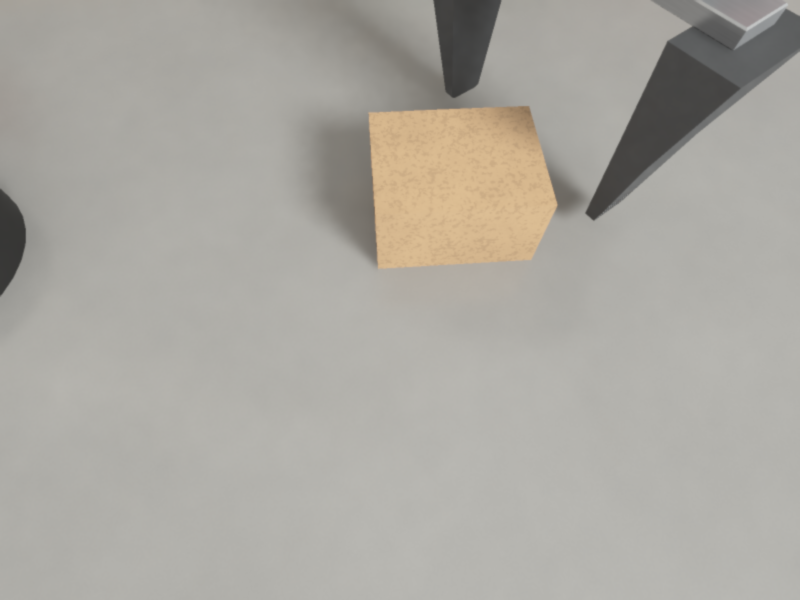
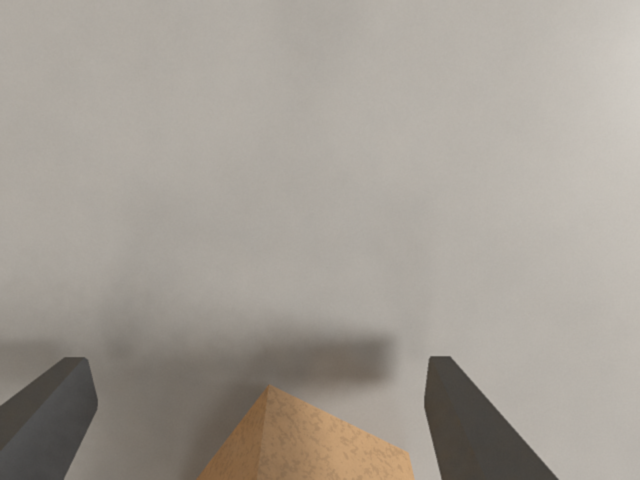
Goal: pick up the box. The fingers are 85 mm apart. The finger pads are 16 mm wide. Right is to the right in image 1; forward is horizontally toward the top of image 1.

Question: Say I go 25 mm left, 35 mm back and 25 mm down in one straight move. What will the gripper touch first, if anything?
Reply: The table
